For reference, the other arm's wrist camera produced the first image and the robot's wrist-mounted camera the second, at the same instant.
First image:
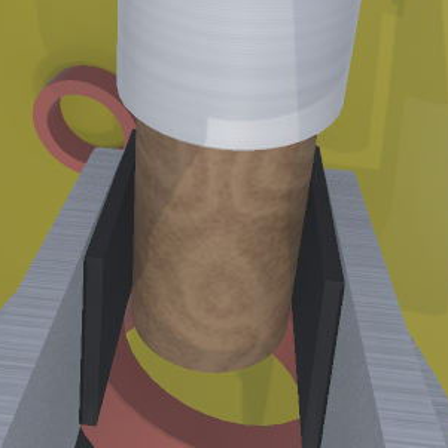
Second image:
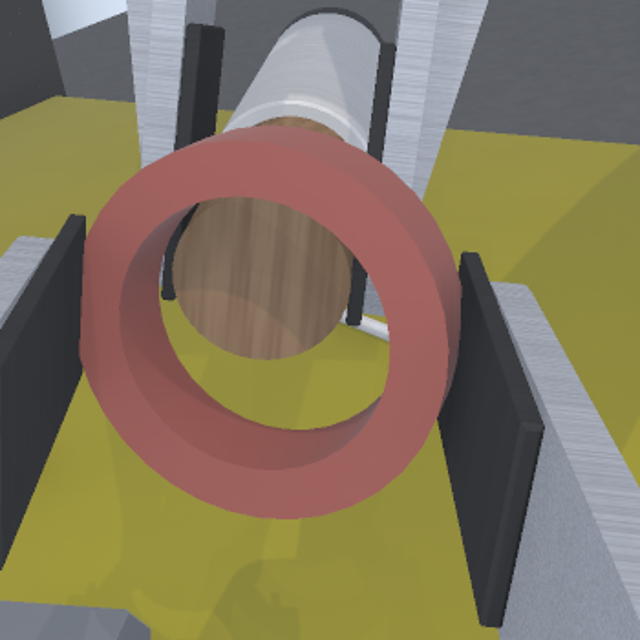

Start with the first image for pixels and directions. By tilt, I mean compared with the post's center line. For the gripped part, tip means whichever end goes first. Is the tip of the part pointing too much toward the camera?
No
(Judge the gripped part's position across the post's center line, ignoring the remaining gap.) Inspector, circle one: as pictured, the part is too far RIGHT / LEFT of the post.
Right
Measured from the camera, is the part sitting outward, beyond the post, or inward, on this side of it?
Outward
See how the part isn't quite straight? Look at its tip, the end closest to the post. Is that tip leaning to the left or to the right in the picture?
Right
